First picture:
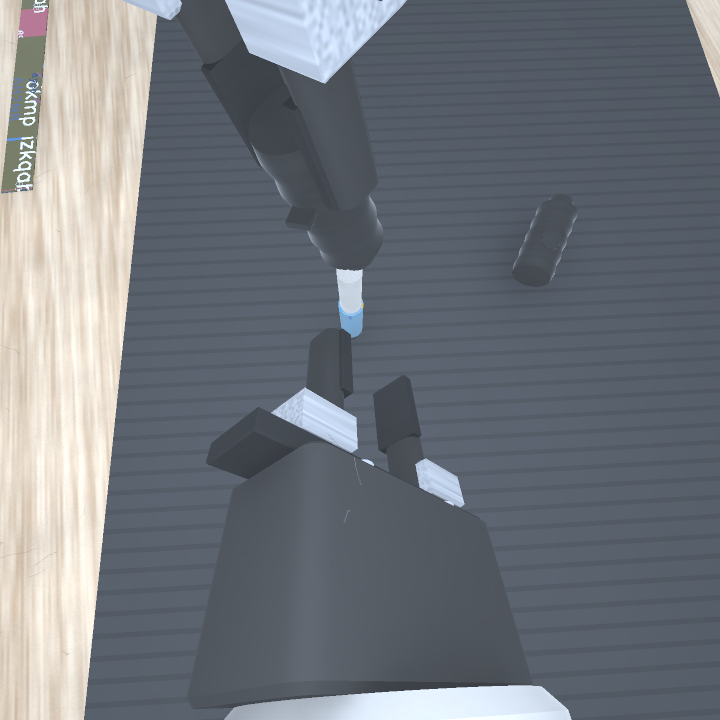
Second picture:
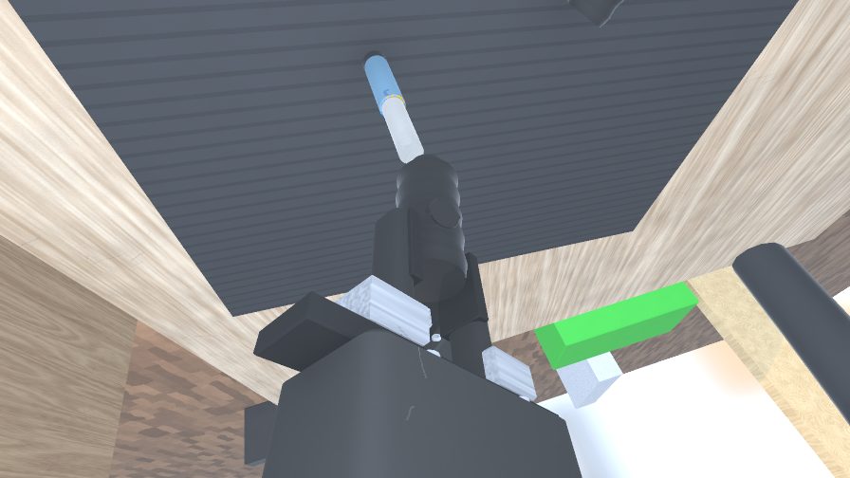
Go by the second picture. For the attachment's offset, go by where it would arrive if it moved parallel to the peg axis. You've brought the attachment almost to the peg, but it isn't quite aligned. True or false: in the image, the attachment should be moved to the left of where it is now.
True

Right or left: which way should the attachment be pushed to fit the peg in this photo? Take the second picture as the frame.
It should be pushed to the left.

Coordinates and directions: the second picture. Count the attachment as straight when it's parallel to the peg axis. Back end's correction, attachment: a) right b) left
a

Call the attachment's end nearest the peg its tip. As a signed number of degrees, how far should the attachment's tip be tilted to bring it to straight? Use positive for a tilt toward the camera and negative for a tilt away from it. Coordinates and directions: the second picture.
+10°
